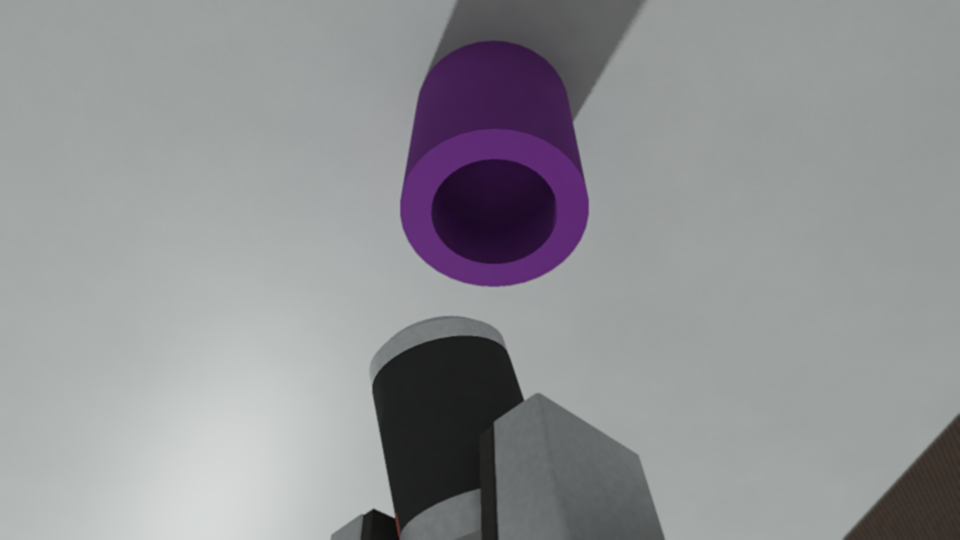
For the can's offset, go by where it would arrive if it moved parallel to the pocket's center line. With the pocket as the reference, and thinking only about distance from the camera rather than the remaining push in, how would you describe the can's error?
Closer to the camera than the target

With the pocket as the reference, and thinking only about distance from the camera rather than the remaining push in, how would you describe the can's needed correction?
Further from the camera

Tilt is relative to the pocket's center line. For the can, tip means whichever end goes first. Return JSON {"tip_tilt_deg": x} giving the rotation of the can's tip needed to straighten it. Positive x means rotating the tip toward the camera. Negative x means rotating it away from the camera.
{"tip_tilt_deg": -12}

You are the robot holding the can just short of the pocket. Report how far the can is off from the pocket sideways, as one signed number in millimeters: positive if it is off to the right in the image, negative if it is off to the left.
-9 mm

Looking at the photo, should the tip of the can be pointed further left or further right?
It should be pointed further right.

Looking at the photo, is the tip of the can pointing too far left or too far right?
It's pointing too far left.

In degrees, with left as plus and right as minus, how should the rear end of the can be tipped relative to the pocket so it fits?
+15°
